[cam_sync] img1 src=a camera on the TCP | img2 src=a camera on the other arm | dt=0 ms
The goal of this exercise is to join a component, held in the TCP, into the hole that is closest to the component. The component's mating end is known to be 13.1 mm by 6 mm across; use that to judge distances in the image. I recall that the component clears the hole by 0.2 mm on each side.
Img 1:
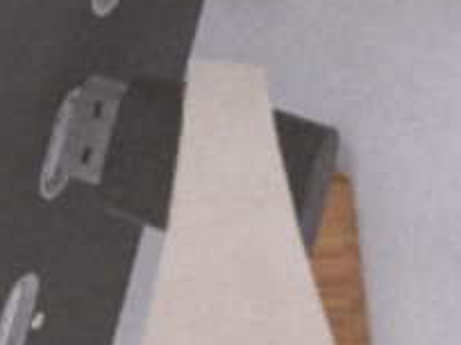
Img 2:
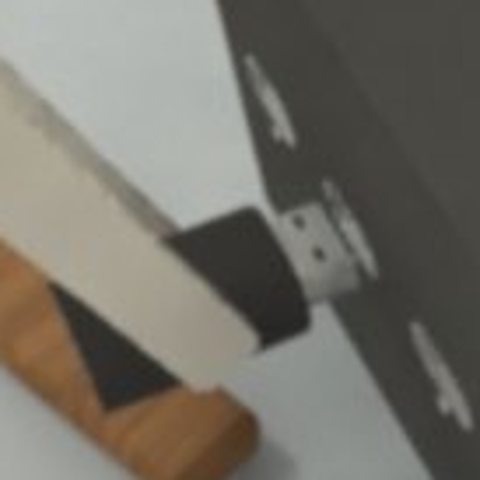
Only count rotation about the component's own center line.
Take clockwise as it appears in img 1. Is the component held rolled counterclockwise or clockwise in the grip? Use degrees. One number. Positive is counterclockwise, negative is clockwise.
-20
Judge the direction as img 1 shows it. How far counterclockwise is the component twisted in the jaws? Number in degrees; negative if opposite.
-20
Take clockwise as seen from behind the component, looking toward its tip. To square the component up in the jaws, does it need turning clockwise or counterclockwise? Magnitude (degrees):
20° counterclockwise
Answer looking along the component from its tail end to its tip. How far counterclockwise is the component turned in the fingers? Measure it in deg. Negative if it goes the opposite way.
-20
